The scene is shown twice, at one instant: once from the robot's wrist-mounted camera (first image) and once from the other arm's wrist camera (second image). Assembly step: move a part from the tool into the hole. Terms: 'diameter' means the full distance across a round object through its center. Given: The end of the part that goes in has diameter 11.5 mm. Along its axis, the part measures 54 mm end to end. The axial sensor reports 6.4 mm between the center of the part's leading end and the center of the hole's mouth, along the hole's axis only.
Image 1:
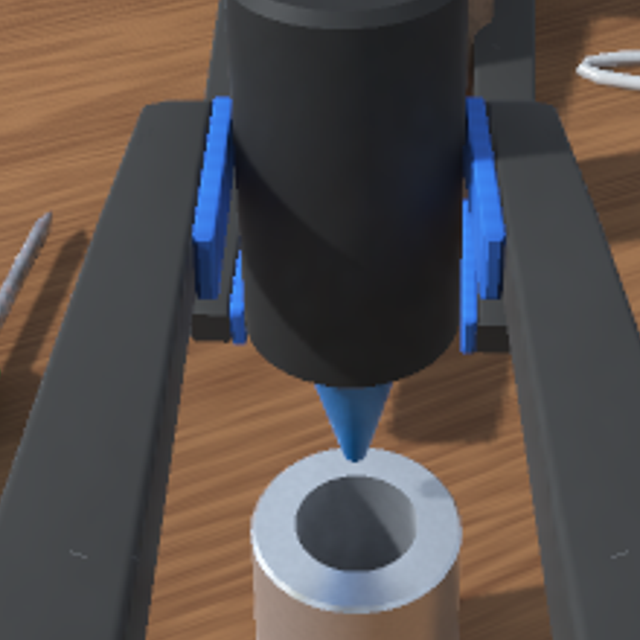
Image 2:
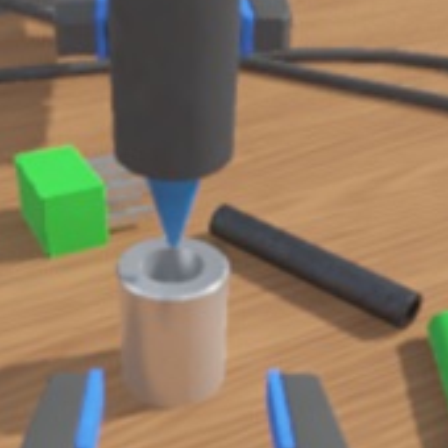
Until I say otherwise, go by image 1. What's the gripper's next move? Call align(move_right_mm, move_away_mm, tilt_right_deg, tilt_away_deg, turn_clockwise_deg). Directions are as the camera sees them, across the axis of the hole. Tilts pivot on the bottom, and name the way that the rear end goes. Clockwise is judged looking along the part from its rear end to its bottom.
align(0.1, -2.8, 1, 0, 0)
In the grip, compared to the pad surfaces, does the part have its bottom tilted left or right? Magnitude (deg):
right, 1°
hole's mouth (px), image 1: (356, 522)
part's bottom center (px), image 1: (355, 453)
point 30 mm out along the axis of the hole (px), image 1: (355, 281)
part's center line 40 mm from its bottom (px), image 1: (348, 109)
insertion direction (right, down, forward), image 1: [0.01, 0.89, 0.46]
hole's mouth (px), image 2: (172, 265)
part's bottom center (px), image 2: (173, 243)
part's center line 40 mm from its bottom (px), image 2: (174, 14)
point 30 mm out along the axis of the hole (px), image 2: (170, 112)
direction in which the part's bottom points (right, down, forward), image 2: [-0.01, 0.80, 0.60]
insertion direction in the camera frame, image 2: [0.00, 0.80, 0.60]
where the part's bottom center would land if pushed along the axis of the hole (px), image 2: (173, 273)
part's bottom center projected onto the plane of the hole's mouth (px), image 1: (355, 500)
